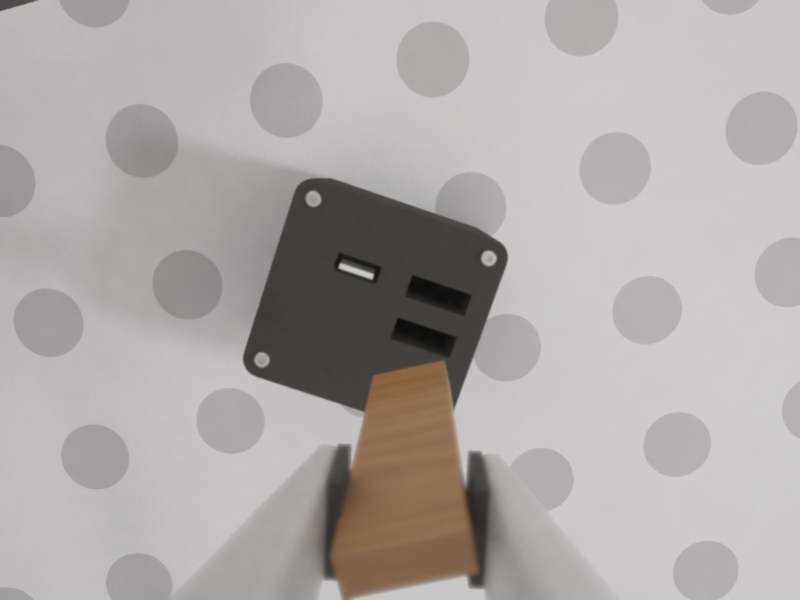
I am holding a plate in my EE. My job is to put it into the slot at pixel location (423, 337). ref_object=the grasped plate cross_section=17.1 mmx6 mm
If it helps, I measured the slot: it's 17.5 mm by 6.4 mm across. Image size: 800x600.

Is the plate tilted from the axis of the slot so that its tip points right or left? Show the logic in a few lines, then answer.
Tip at x=411, y=379
50 mm back along its center line: x=408, y=448
If it were straight, that would be at x=418, y=452
The difference has a component of 9.2 px left
At about 5.73 px/mm, that's 9.2 / 5.73 = 1.6 mm
Its rear end leans asin(1.6 / 50) = 2° that way, so its tip points right
So: Right

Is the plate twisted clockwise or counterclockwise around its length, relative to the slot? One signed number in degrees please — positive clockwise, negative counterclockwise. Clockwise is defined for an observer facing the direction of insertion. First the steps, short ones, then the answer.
Across its tip, its midline runs from x=376, y=387 to x=446, y=372
Matched to the slot, that would run from x=377, y=368 to x=445, y=391
So it's rolled about 32° counterclockwise
So: -32

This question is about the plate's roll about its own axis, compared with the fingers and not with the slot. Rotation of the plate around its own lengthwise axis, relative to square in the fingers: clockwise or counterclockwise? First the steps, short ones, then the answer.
Across its tip, its midline runs from x=376, y=387 to x=446, y=372
Square in the fingers, that would run from x=375, y=378 to x=447, y=381
So it's rolled about 15° counterclockwise
So: Counterclockwise

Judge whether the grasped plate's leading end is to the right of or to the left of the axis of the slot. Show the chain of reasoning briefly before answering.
Tip at x=411, y=379, slot at x=423, y=337
Gap along the axis ≈ 34.1 mm
Pushed straight in, it lands at x=408, y=349
Its miss has a component of 15.1 px left
Scale that way ≈ 3.6 px/mm
Offset = 15.1 / 3.6 = 4.2 mm
So: Left

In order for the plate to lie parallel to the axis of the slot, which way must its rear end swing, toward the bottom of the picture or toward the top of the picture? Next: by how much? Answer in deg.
Down, 1°

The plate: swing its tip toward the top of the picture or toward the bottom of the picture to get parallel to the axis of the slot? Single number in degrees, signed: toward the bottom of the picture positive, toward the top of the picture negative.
-1

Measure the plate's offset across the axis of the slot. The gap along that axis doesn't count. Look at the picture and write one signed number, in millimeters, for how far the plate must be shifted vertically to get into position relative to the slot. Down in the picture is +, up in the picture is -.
-3.2 mm

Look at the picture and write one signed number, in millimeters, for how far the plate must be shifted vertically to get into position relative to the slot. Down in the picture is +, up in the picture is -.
-3.2 mm

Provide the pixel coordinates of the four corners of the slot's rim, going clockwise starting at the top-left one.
x=397, y=317, x=457, y=337, x=449, y=358, x=390, y=338

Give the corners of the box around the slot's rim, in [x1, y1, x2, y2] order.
[390, 317, 457, 358]

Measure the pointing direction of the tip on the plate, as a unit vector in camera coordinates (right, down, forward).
[0.03, -0.15, 0.99]

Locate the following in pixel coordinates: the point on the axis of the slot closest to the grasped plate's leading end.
x=429, y=366
